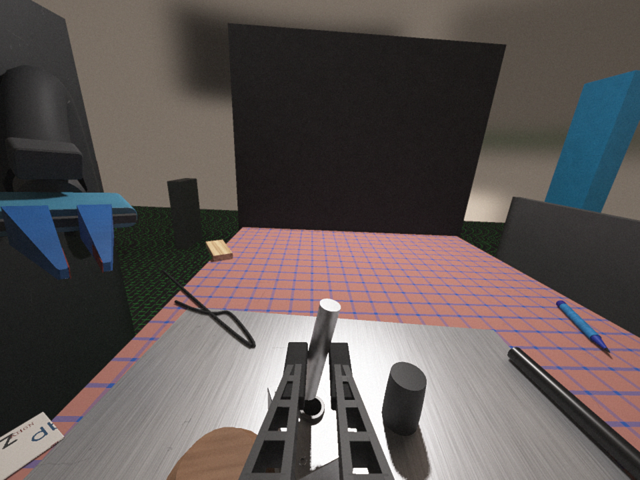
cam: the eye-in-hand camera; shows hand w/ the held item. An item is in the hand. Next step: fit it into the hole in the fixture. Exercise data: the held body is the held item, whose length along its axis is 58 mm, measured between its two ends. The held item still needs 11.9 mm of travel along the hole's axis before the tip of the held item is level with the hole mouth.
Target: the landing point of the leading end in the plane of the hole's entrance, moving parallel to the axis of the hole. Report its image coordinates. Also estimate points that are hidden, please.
(306, 406)

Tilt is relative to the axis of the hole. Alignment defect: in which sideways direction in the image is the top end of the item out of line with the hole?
Right

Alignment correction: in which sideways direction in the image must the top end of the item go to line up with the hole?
Left

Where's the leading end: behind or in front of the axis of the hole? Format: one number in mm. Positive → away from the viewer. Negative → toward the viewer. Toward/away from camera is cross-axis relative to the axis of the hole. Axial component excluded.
-0.6

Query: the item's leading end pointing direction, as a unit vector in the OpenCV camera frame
[-0.21, 0.93, 0.31]

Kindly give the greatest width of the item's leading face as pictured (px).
19

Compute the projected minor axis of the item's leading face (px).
16

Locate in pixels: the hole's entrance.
(311, 406)

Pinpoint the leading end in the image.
(307, 391)

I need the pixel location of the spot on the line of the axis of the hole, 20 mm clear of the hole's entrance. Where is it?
(313, 379)

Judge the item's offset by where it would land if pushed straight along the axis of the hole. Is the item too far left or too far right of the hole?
left

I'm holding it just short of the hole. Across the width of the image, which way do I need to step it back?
To the right.
